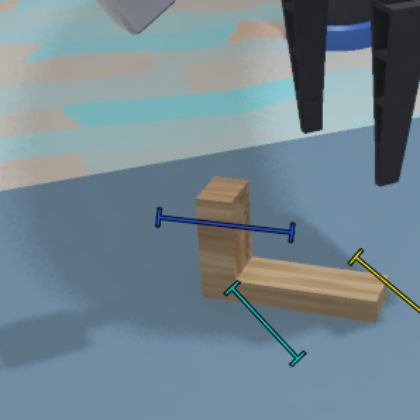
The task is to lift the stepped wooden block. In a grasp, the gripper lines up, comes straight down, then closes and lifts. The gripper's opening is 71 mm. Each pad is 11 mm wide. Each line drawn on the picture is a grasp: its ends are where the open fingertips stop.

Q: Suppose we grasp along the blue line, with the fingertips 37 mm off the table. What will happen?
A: It's held firmly, and lifts cleanly.
